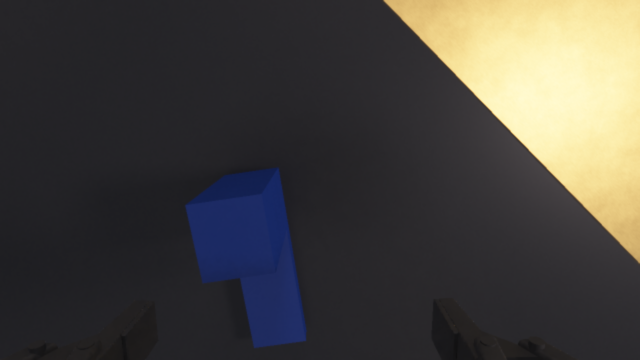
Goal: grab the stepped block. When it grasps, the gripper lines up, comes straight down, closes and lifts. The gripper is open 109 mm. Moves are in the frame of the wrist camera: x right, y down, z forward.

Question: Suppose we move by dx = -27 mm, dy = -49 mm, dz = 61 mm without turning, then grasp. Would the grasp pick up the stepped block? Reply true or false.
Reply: true
